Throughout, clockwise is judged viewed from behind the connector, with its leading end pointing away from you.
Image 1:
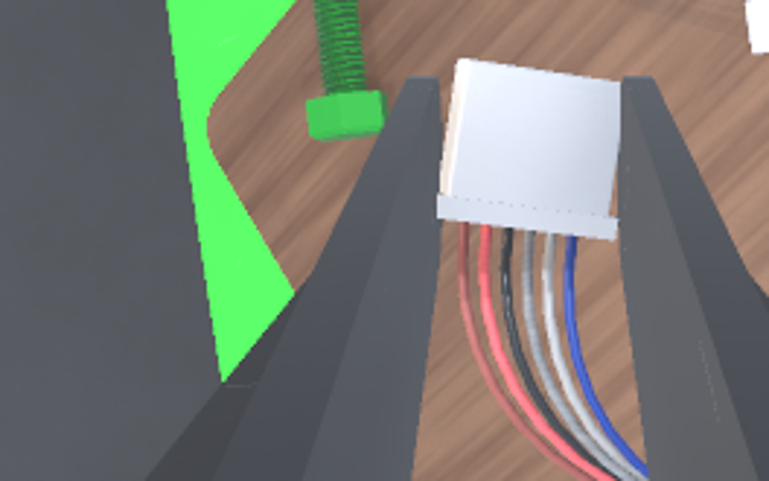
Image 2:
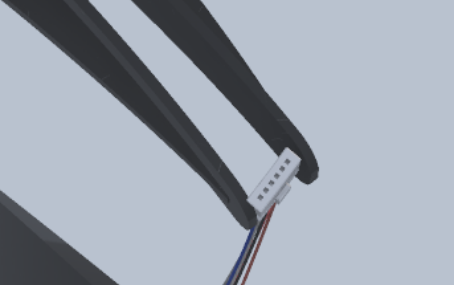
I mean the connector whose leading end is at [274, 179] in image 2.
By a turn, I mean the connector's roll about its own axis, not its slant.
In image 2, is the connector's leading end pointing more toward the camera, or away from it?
Toward

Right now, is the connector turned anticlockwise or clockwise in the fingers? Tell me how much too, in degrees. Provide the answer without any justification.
15° clockwise
